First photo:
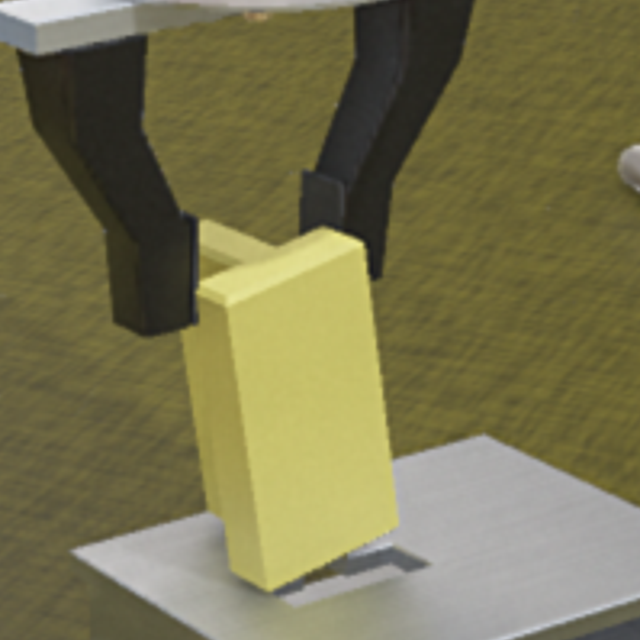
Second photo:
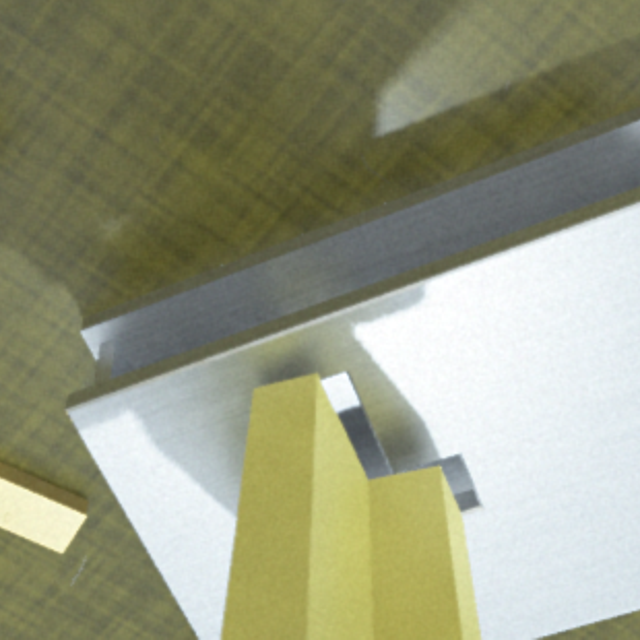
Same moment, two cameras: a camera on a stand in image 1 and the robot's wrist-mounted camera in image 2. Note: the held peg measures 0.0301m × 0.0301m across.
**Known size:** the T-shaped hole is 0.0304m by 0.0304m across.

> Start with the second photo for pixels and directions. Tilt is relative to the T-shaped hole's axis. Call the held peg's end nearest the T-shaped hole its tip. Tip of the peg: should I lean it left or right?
Left.
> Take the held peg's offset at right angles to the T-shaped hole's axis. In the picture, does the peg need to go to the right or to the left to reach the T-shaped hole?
It needs to go to the right.
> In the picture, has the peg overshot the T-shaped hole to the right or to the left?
It has overshot to the left.
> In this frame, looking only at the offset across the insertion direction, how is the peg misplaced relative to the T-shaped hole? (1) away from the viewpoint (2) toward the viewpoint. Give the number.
2
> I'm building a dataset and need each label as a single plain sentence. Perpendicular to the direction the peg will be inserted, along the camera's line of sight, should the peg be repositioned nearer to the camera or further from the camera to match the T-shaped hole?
It should be repositioned further from the camera.
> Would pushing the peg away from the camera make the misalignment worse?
No
